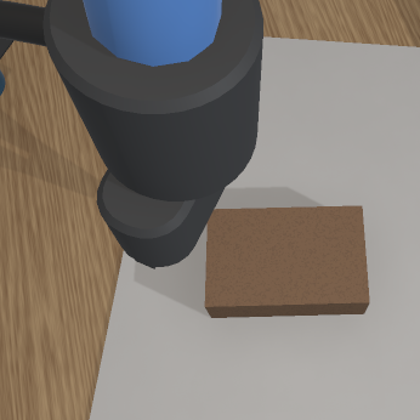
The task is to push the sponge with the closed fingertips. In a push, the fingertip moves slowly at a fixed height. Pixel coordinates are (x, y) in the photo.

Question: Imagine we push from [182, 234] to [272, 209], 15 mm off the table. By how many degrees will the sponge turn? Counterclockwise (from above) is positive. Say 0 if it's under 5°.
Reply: -35
